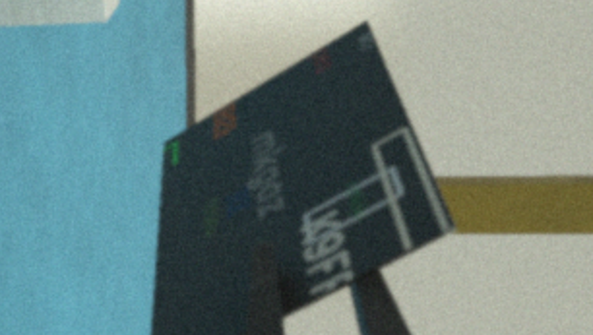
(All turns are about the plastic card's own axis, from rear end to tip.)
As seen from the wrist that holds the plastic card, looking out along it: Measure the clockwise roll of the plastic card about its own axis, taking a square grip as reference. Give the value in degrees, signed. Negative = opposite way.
-29
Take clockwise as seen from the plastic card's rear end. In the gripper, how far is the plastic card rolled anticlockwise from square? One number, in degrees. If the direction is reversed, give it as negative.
29
